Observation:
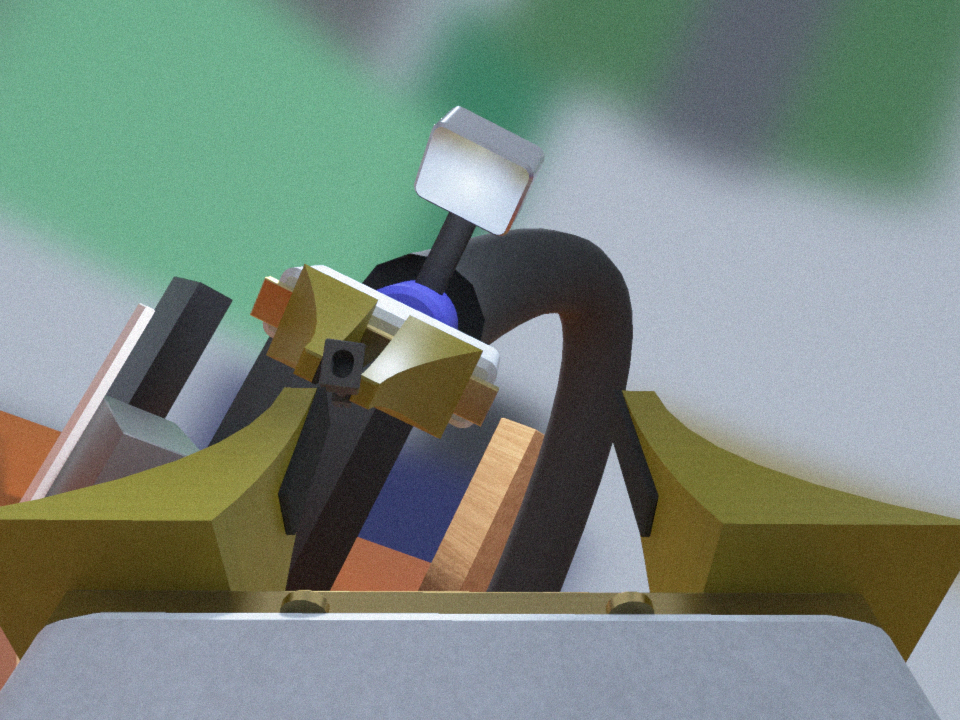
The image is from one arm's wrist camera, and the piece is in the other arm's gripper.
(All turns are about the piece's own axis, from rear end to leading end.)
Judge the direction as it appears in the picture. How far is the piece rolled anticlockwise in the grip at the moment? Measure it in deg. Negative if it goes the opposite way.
19

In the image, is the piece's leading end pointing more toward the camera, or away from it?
Toward
